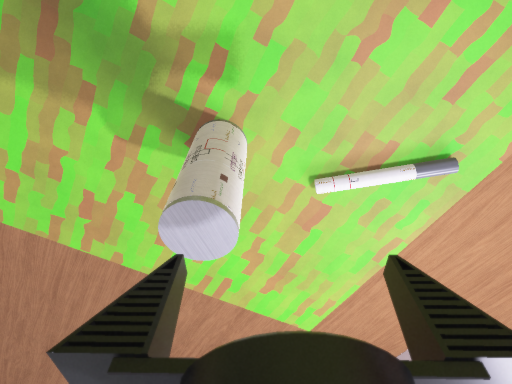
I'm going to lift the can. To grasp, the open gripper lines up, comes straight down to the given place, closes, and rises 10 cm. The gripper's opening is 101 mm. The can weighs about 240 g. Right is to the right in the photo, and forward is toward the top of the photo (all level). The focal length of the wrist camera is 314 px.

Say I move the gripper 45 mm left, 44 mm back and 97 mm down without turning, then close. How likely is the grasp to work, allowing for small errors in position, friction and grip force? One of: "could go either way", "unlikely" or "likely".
could go either way
